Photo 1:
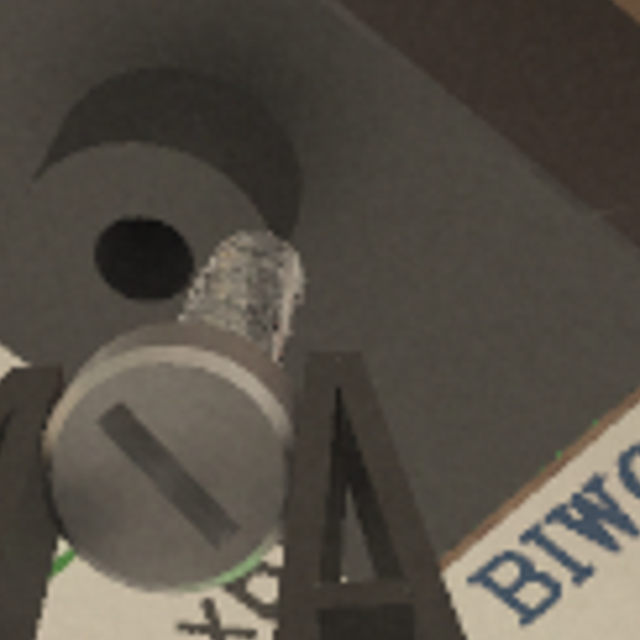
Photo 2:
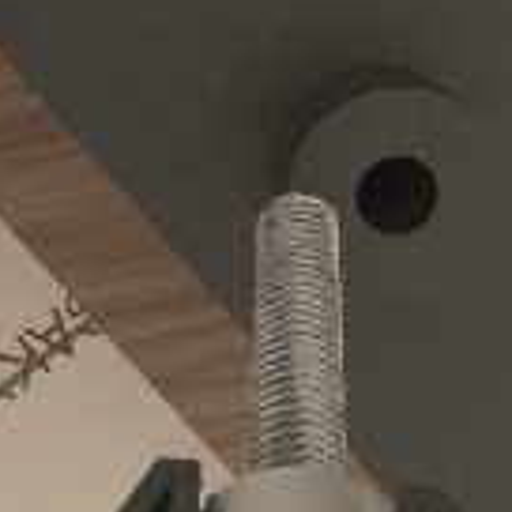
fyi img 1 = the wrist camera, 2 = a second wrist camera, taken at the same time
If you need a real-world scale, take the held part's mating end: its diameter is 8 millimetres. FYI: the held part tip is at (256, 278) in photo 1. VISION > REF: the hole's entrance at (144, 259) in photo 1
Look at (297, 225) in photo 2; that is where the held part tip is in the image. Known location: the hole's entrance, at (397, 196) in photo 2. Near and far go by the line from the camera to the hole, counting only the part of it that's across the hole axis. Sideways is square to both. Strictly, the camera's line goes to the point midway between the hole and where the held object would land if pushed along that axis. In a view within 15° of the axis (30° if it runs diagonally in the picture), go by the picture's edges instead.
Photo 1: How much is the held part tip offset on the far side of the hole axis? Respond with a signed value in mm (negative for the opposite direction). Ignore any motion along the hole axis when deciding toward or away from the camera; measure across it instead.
-6.2

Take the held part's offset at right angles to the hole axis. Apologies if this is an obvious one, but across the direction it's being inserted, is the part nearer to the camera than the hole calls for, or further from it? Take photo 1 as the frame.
nearer

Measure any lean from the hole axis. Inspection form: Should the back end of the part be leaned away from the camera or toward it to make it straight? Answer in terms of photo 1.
The back end should be leaned 19° away from the camera.

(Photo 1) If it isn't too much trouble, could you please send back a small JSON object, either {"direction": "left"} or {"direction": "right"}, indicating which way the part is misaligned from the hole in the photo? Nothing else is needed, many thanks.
{"direction": "right"}

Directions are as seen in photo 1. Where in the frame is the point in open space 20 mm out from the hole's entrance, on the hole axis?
(86, 398)

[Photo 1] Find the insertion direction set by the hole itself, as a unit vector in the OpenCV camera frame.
[0.05, -0.48, 0.88]

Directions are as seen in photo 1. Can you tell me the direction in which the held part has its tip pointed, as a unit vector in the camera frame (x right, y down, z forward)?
[-0.04, -0.18, 0.98]

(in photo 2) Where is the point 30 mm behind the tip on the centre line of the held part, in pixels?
(296, 431)

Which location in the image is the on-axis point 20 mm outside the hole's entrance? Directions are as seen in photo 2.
(440, 255)

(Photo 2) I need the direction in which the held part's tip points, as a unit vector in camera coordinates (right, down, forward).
[0.04, -0.56, 0.83]

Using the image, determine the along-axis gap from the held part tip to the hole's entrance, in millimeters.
6.5 mm

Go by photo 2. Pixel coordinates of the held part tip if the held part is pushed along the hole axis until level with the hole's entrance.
(288, 207)

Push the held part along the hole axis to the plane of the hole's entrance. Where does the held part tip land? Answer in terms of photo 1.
(269, 236)

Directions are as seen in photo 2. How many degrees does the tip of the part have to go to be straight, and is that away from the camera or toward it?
11°, away from the camera

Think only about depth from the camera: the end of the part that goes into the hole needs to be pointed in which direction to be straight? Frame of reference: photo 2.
Away from the camera
